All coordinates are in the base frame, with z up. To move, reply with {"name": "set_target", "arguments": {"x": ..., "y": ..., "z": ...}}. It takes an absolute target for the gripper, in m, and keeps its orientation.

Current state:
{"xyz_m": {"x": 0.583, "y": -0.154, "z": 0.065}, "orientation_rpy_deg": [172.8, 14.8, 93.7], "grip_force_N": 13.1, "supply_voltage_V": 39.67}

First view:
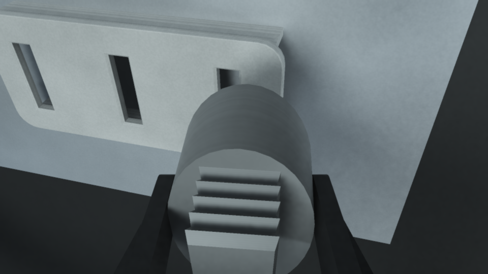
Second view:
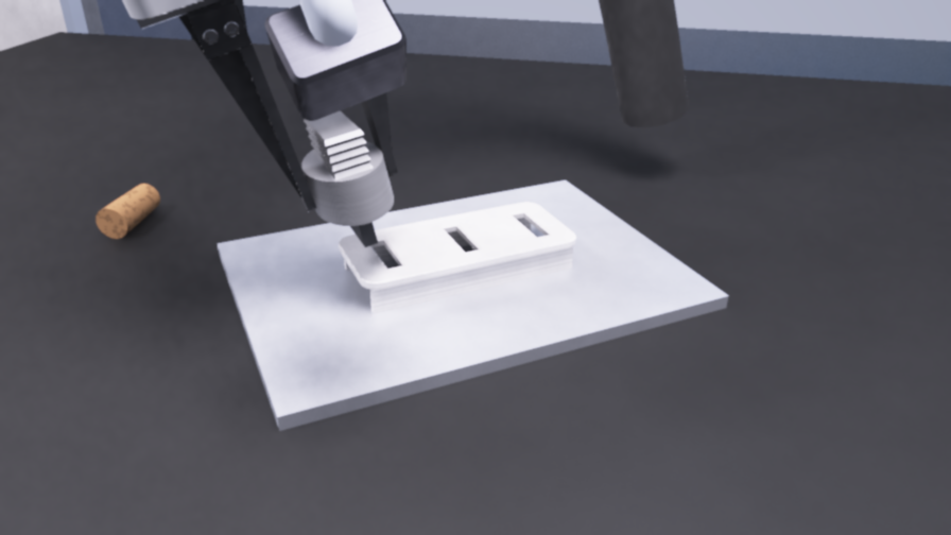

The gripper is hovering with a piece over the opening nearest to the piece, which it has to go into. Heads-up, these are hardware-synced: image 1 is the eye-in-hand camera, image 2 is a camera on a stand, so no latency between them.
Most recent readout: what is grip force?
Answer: 13.1 N
